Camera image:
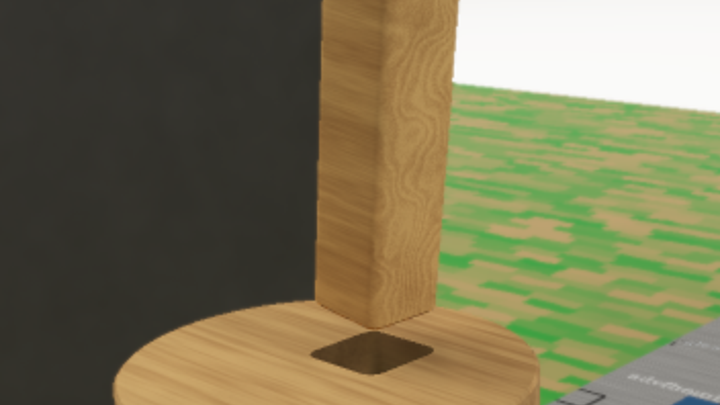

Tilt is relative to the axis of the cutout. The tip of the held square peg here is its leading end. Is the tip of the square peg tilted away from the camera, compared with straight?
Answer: Yes
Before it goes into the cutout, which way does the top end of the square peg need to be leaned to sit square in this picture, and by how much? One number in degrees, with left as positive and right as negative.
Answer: 5°
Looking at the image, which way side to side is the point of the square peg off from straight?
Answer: Left
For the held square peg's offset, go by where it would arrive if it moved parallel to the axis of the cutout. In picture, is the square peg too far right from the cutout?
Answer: Yes
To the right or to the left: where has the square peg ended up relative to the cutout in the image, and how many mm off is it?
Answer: To the right, 1 mm
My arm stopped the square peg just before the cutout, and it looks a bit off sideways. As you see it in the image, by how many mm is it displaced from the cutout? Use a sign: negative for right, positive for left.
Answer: -1 mm
